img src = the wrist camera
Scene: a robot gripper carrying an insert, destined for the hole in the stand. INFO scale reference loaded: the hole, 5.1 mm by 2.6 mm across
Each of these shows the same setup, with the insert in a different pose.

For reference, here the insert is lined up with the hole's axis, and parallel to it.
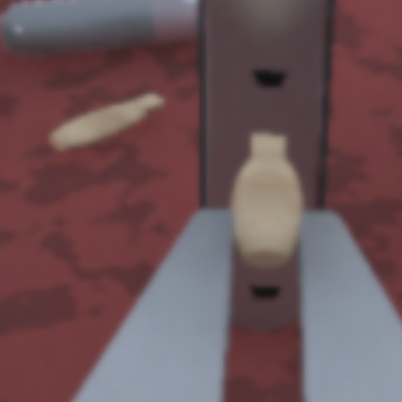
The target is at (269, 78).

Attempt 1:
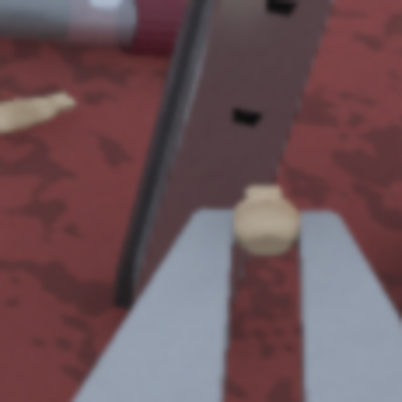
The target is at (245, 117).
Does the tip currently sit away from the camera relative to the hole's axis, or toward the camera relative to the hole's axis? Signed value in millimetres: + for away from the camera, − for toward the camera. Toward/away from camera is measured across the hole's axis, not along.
-3.8
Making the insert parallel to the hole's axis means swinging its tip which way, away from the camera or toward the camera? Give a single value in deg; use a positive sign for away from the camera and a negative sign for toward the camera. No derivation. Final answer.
-21
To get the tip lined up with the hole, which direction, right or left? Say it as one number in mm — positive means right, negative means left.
-1.4

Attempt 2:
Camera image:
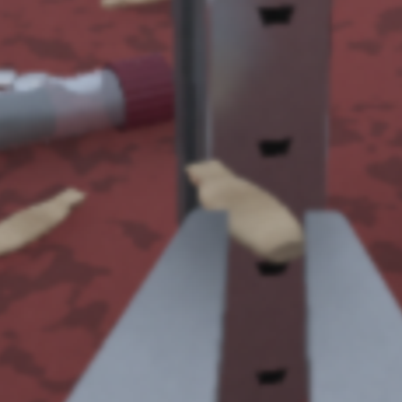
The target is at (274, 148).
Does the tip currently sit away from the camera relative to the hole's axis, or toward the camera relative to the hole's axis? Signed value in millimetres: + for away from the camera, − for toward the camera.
-3.6
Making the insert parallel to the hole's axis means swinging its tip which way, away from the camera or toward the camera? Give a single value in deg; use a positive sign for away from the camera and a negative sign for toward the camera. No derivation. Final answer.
0
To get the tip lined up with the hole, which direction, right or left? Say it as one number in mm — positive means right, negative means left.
10.1

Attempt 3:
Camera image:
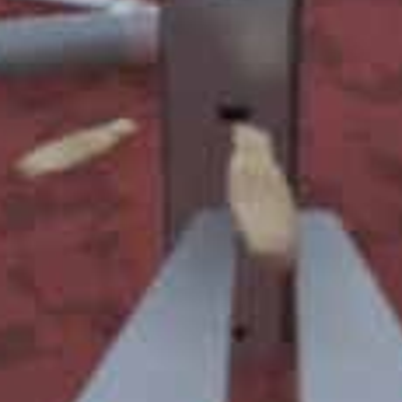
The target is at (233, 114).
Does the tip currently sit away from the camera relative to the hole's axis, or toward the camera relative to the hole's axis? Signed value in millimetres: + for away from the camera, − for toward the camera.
-1.9
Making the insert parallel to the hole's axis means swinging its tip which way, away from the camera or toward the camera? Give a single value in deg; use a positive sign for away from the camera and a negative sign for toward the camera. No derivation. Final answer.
3
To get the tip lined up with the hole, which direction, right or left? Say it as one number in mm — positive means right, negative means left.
-2.2

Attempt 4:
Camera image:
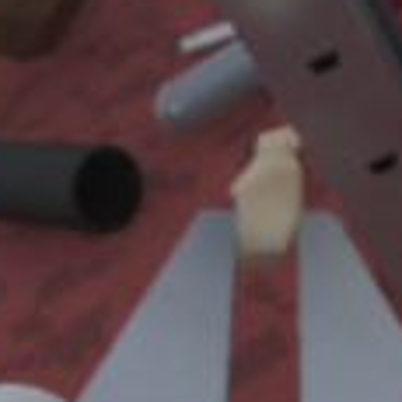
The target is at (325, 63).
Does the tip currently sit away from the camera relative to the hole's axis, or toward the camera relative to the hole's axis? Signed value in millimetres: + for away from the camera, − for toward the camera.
1.3
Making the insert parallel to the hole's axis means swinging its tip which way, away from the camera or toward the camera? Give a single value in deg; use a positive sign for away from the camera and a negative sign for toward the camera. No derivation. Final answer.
2
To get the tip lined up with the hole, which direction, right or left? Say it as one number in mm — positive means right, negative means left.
6.7

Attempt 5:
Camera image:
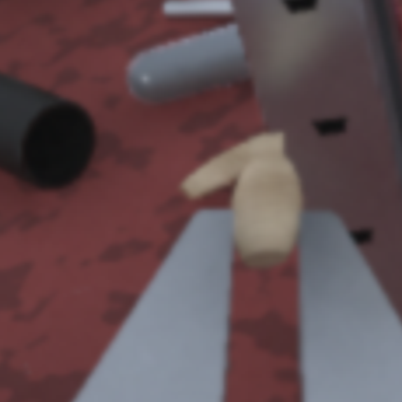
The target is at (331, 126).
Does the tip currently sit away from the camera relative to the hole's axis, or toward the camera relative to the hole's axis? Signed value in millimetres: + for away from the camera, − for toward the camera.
-1.0
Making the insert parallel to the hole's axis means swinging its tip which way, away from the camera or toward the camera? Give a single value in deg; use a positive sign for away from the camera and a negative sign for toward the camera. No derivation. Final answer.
-3
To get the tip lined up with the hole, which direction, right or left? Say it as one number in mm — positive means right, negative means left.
8.0

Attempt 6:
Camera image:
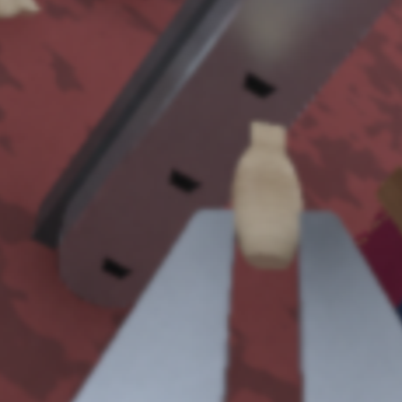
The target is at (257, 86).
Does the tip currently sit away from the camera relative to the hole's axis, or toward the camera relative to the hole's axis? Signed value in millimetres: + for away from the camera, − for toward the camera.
0.8
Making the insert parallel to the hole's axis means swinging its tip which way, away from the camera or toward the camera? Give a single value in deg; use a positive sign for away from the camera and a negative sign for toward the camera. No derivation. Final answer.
3
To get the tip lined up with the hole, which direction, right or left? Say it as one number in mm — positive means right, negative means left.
-1.3

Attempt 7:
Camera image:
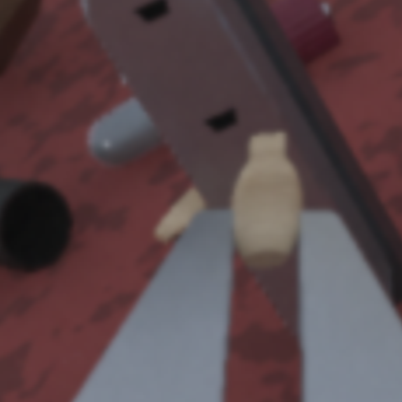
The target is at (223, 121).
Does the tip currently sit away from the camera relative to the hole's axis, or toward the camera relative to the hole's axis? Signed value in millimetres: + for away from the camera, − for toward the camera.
-3.6
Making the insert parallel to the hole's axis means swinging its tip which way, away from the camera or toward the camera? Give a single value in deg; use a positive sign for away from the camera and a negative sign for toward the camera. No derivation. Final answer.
0
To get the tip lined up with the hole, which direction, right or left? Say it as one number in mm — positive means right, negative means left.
-6.3
